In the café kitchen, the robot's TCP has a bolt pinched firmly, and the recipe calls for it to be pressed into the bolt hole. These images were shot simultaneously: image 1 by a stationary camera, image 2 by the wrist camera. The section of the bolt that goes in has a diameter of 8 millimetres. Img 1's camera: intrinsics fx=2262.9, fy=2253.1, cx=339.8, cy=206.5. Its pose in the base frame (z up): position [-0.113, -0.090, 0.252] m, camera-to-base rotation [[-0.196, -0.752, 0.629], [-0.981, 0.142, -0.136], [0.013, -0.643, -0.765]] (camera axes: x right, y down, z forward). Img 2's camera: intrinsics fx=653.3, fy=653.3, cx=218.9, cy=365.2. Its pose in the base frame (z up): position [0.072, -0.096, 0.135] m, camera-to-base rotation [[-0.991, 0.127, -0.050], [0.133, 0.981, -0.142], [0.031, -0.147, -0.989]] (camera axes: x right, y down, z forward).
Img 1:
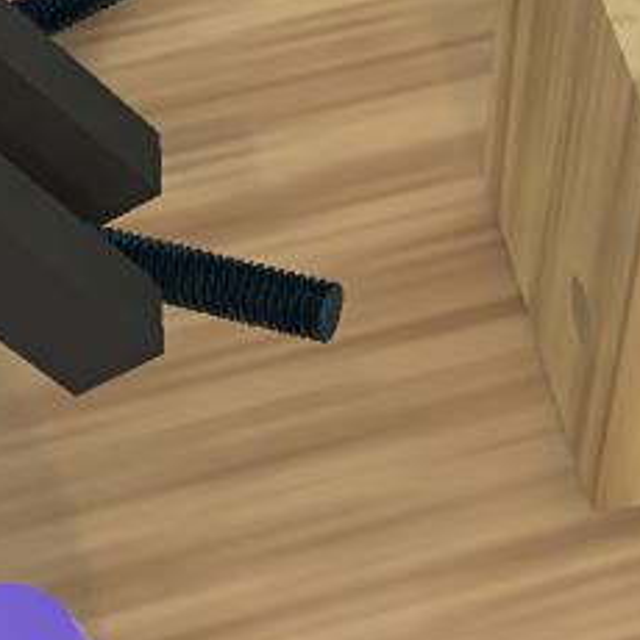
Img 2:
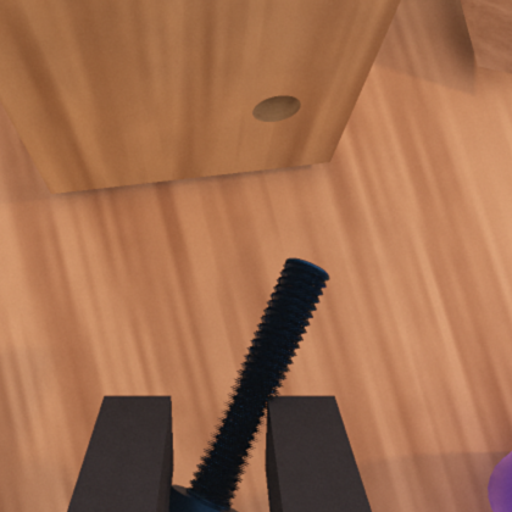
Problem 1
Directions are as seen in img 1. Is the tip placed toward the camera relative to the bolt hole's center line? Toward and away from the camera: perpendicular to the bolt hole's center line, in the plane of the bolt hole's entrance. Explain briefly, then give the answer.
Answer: Img 1: tip at (333, 313), bolt hole at (580, 310)
Img 2: tip at (308, 267), bolt hole at (276, 109)
Let g be the gap along the axis, d the offset away from img 1's camera, and s the offset downward in img 1
s ≈ -4.2 mm
In img 1 it looks 29.5 mm out along the axis: 0.97 g + 0.23 d = 29.5
In img 2 it looks 1.0 mm across the axis (right is positive): -0.74 d + 0.67 s = 1.0
Solving: g = 31.6 mm, d = -5.2 mm
=> Yes
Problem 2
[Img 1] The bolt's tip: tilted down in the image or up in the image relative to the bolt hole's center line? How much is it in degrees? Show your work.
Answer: Tip at (333, 313)
20 mm back along its center line: (181, 276)
If it were straight, that would be at (169, 338)
The difference has a component of 60.5 px up in the image
At about 8.18 px/mm, that's 60.5 / 8.18 = 7.4 mm
Its back end leans asin(7.4 / 20) = 22° that way, so its tip points down in the image
=> Down, 22°
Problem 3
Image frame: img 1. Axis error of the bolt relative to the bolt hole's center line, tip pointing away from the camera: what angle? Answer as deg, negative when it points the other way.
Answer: -23
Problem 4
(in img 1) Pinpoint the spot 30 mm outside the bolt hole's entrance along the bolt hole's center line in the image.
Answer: (345, 346)
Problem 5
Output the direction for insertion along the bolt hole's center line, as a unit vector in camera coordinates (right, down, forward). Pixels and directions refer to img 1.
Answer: [0.98, -0.14, 0.14]
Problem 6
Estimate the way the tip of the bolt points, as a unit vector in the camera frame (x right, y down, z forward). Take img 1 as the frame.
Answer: [0.94, 0.22, -0.27]
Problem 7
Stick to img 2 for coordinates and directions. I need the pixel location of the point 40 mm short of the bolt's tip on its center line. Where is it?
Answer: (209, 497)
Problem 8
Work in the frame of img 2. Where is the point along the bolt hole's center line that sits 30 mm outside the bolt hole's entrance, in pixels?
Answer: (301, 270)
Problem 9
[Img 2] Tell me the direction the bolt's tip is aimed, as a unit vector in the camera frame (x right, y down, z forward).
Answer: [0.40, -0.91, 0.07]
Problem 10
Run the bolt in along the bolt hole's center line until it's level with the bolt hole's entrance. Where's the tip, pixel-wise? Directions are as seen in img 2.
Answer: (279, 88)
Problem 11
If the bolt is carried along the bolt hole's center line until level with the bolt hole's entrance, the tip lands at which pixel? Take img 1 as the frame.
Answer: (584, 275)
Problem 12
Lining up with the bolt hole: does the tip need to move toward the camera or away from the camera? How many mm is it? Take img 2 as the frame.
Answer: Away, 6.6 mm
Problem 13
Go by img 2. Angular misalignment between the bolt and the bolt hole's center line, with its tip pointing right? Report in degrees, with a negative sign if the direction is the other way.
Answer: 31
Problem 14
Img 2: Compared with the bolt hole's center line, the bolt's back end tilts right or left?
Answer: Left
